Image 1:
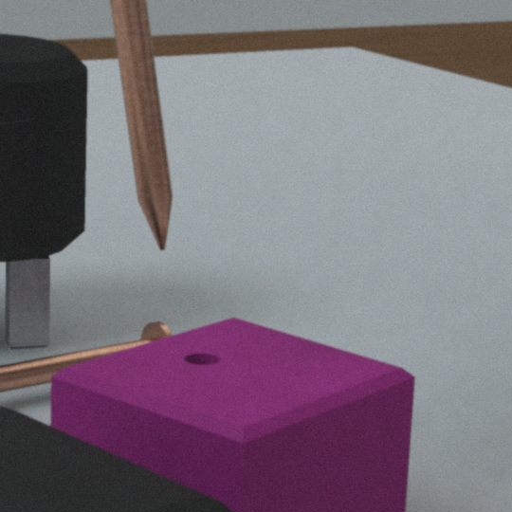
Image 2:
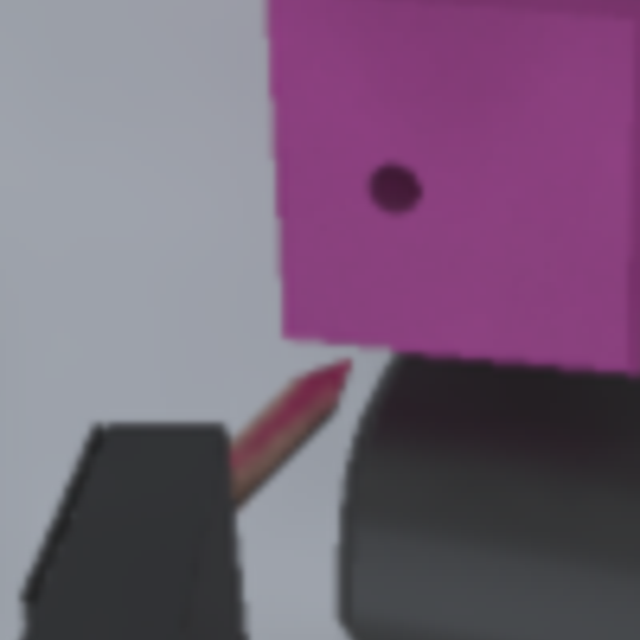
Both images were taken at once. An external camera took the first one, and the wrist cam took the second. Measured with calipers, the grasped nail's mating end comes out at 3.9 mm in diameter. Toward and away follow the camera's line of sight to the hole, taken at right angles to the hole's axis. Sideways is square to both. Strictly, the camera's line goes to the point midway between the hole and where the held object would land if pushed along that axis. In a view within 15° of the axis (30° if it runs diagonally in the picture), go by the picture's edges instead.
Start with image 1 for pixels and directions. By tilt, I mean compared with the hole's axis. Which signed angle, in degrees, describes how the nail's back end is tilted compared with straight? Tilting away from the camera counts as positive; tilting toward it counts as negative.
+7°
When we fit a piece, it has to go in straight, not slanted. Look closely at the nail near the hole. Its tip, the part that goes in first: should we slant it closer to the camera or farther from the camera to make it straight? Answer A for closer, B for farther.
B
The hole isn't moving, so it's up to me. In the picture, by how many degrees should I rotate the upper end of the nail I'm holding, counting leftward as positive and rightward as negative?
-9°
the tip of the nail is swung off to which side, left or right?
right
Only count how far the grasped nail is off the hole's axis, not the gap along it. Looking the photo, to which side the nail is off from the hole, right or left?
Left
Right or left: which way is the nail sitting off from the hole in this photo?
left
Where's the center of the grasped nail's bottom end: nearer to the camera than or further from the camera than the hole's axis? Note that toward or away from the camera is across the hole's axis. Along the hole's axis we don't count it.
Nearer
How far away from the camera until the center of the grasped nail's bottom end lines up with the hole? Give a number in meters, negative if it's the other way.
0.0054
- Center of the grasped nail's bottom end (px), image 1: [162, 249]
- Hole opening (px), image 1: [201, 359]
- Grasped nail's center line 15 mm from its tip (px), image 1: [144, 115]
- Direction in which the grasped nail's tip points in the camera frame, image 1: [0.10, 0.98, 0.17]
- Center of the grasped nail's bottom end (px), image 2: [349, 361]
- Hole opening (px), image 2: [394, 189]
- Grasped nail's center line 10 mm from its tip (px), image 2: [284, 426]
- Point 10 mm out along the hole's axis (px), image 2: [361, 243]
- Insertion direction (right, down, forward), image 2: [0.13, -0.48, 0.87]
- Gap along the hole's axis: 0.0146 m
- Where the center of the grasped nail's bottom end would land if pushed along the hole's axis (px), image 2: [398, 276]
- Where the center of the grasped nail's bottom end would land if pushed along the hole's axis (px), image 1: [158, 373]
